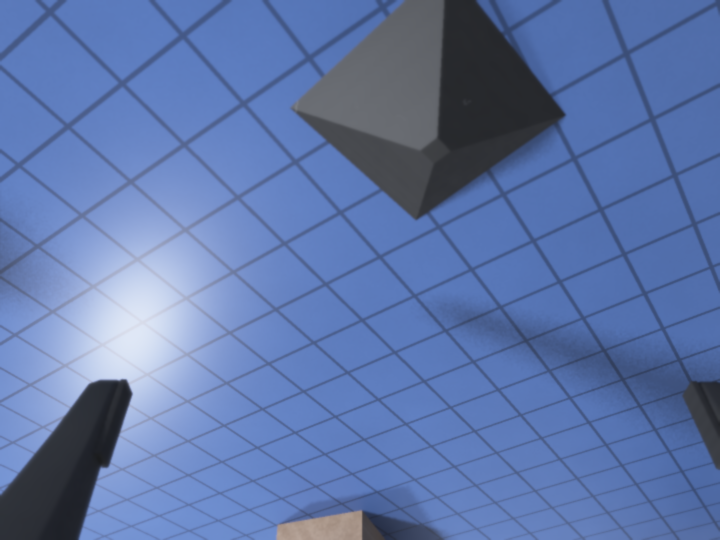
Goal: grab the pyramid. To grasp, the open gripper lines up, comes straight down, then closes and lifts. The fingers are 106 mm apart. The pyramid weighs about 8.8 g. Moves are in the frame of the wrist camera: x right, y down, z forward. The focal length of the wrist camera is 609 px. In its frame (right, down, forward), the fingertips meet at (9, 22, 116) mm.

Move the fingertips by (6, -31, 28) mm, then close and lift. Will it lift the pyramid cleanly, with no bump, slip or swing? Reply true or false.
false
